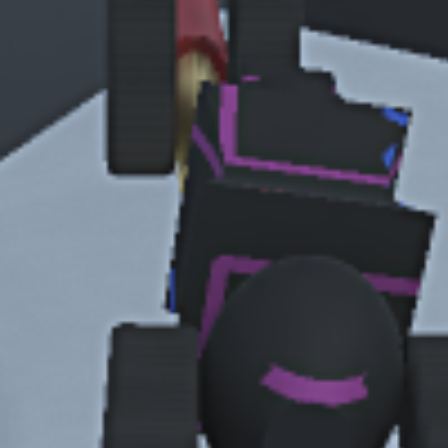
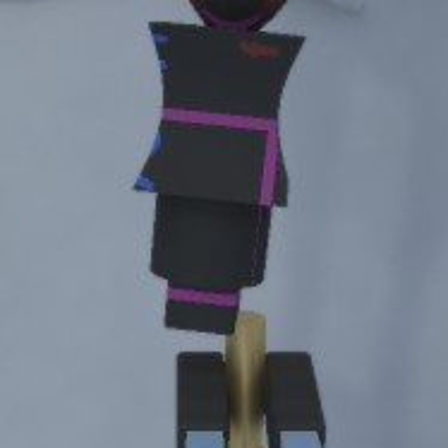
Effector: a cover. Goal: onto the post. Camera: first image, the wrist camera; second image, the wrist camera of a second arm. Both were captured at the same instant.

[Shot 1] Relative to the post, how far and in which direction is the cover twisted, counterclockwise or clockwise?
It's twisted 6° clockwise.

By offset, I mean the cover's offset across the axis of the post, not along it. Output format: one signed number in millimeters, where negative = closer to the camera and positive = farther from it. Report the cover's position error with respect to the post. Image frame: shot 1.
-7.3

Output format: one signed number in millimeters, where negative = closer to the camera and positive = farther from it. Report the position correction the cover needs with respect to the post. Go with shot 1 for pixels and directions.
7.3

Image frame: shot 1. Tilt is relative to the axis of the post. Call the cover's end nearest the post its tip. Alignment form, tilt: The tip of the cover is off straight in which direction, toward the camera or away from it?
The tip is off straight by 4° away from the camera.

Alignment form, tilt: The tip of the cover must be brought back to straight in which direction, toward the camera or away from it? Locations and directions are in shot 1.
The tip must be brought back 4° toward the camera.

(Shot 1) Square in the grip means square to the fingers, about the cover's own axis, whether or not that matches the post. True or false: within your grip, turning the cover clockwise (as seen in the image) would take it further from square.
True

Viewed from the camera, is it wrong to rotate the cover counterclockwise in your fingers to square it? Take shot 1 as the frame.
No

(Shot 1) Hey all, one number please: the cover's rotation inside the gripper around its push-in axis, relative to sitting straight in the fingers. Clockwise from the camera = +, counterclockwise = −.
6°

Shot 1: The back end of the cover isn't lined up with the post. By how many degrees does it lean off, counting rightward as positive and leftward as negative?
-4°

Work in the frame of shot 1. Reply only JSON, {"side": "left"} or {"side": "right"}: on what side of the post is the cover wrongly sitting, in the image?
{"side": "right"}

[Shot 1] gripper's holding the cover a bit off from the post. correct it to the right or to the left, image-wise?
to the left
